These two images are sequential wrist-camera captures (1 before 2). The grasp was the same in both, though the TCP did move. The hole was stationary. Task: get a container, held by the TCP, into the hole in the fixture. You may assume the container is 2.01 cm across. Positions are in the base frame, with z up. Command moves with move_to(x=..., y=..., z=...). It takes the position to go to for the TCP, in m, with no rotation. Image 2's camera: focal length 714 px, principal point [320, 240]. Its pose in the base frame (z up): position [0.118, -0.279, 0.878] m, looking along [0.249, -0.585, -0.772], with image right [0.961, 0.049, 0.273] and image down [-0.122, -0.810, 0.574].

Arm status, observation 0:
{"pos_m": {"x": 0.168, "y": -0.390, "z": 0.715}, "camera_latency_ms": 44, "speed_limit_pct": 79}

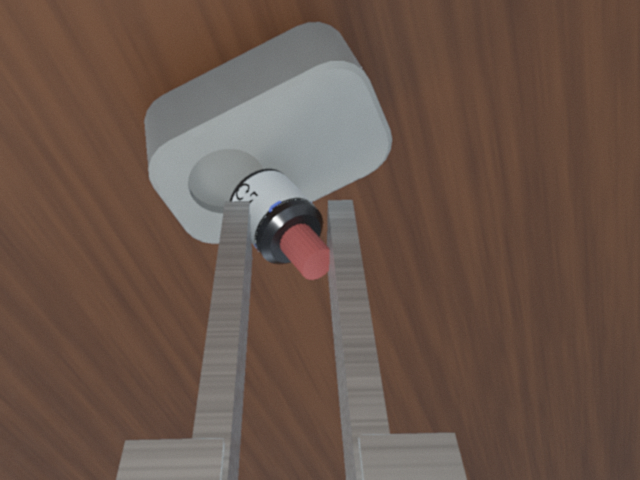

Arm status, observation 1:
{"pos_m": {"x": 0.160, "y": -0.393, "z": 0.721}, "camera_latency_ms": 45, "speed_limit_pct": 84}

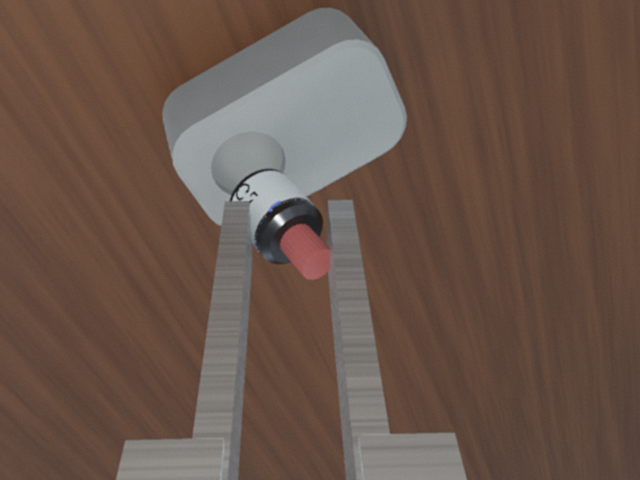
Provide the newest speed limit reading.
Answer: 84%
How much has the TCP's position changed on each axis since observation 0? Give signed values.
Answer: {"x": -0.008, "y": -0.003, "z": 0.006}
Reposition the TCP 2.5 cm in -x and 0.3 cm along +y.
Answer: move_to(x=0.135, y=-0.390, z=0.721)
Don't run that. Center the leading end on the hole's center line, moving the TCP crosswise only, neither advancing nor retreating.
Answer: move_to(x=0.160, y=-0.389, z=0.721)
